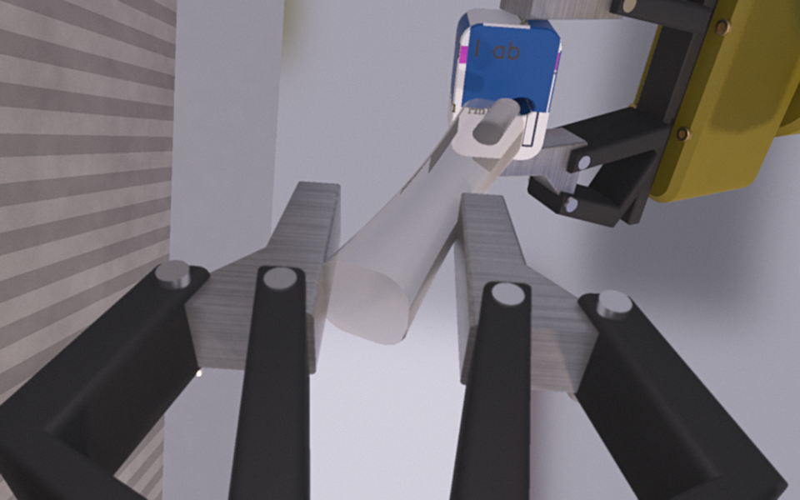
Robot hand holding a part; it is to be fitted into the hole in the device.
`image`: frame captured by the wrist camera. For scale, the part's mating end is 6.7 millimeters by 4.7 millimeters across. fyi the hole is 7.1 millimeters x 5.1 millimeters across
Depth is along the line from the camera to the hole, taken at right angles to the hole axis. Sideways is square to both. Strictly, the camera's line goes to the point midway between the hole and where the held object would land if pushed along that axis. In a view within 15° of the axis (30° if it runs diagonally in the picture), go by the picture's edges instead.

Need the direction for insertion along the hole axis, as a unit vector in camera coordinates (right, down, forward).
[0.03, -0.55, 0.84]
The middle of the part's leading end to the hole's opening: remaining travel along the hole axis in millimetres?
7 mm
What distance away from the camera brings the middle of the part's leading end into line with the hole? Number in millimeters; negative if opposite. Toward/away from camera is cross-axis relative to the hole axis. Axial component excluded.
4
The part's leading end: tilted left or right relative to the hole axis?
Right
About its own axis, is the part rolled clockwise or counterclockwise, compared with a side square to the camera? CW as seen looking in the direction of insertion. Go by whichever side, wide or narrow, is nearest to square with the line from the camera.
Counterclockwise
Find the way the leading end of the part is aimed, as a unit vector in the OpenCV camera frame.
[0.40, -0.54, 0.74]
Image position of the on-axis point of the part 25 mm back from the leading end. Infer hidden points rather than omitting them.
(477,148)
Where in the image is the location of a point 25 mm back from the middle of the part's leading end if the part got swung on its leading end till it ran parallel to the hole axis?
(520,147)
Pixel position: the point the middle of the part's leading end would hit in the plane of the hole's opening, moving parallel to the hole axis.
(504,96)
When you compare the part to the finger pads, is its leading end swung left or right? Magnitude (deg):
22 degrees right
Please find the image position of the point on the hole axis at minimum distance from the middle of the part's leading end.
(524,117)
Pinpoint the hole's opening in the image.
(520,107)
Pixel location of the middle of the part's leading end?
(507,106)
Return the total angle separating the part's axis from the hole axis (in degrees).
22
